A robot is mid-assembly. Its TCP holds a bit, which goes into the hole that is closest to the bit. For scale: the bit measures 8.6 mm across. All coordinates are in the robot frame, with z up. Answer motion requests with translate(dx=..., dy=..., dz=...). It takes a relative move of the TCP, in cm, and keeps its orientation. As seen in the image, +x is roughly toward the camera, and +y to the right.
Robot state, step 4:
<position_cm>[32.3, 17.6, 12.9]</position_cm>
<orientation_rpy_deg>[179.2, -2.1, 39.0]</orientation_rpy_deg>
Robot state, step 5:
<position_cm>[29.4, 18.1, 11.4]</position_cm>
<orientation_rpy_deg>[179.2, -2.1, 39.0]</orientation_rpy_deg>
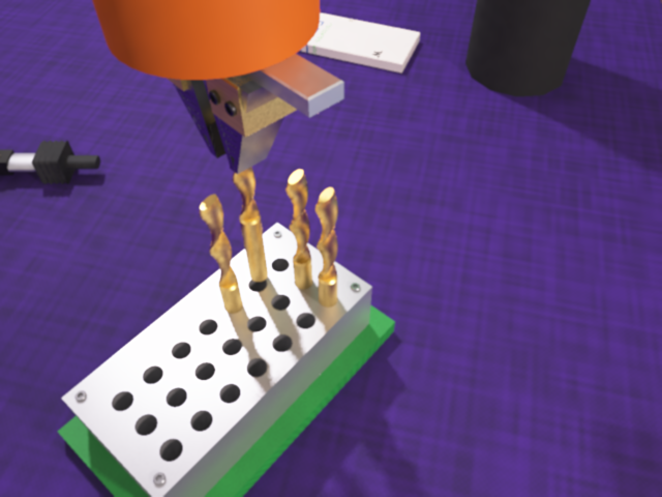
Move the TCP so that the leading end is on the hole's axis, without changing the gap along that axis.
translate(dx=0.4, dy=-0.1, dz=0.0)
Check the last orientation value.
[179.2, -2.1, 39.0]
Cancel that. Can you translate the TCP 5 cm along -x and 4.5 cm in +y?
translate(dx=-5.0, dy=4.5, dz=0.0)
